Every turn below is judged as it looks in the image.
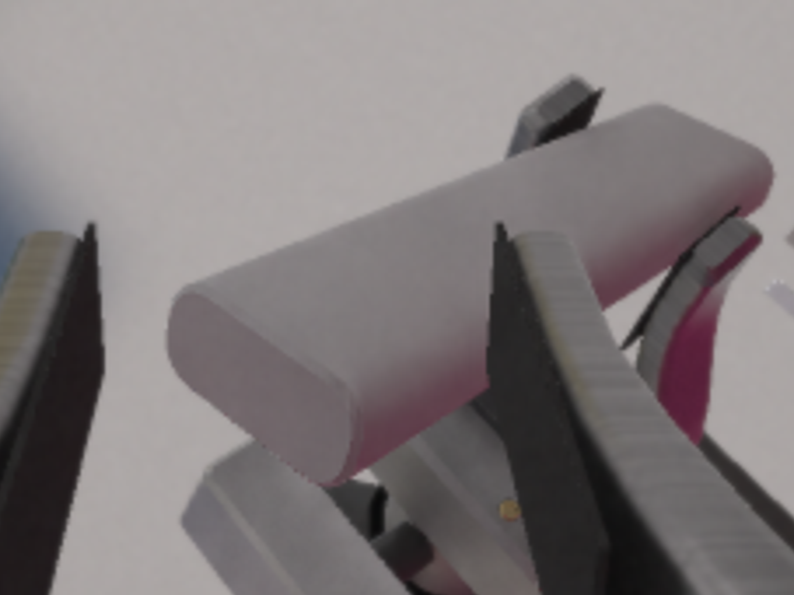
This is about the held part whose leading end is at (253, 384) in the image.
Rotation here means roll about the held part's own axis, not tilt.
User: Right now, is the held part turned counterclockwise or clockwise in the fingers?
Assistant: Counterclockwise
